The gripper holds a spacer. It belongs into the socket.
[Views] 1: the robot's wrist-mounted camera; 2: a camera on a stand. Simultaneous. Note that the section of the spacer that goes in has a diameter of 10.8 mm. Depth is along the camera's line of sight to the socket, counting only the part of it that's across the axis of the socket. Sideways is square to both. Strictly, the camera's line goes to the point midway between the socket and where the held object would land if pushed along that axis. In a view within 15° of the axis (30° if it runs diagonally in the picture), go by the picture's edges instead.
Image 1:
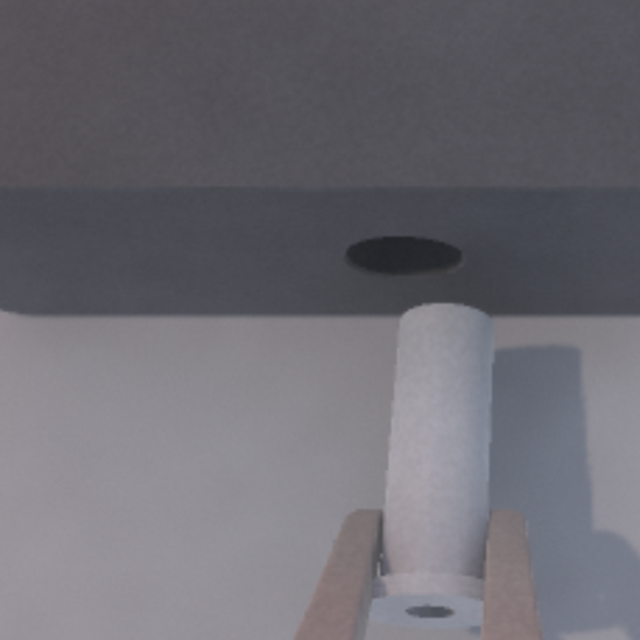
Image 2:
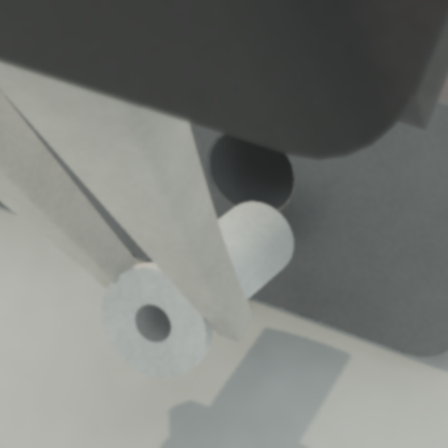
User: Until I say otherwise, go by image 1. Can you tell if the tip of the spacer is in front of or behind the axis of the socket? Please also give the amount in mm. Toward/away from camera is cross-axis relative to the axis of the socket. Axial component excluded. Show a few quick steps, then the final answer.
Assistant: Image 1: tip at (446, 323), socket at (404, 259)
Image 2: tip at (257, 238), socket at (250, 172)
Let g be the gap along the axis, d the offset away from image 1's camera, and s the offset to the right in image 1
s ≈ 5.1 mm
In image 1 it looks 7.2 mm out along the axis: 0.94 g + 0.35 d - 0.01 s = 7.2
In image 2 it looks 5.7 mm out along the axis: 0.58 g + 0.72 d - 0.37 s = 5.7
Solving: g = 5.4 mm, d = 6.2 mm
Final answer: 6.2 mm behind

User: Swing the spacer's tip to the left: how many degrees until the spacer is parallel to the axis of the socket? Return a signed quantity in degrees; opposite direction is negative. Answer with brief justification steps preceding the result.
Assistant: Tip at (446, 323)
30 mm back along its center line: (431, 594)
If it were straight, that would be at (437, 601)
The difference has a component of 6.8 px to the left
At about 9.75 px/mm, that's 6.8 / 9.75 = 0.7 mm
Its rear end leans asin(0.7 / 30) = 1° that way, so its tip points to the right
Final answer: 1

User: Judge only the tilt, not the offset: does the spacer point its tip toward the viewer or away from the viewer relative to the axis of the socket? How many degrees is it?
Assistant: 7° away
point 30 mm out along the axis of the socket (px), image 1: (390, 536)
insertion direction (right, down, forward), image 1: [0.00, -0.88, 0.47]
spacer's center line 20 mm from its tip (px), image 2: (194, 289)
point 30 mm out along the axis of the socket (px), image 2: (151, 269)
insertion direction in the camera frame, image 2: [0.50, -0.38, 0.78]
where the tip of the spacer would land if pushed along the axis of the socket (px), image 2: (273, 221)
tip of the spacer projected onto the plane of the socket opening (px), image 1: (448, 278)

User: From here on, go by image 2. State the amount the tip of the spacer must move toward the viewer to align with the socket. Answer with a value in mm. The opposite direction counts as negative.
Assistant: 3.3
